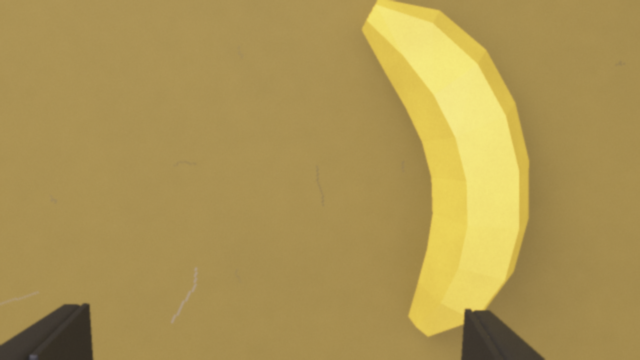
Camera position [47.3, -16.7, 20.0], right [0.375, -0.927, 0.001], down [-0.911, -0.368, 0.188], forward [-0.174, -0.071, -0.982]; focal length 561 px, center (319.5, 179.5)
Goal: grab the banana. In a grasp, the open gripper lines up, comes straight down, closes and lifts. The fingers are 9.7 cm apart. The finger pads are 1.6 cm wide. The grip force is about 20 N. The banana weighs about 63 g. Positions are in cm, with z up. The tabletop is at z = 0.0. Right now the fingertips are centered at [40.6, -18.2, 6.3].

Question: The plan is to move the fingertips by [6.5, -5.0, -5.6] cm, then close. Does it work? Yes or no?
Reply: Yes

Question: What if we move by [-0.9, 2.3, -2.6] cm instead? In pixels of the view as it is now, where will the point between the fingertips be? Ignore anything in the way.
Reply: [202, 293]
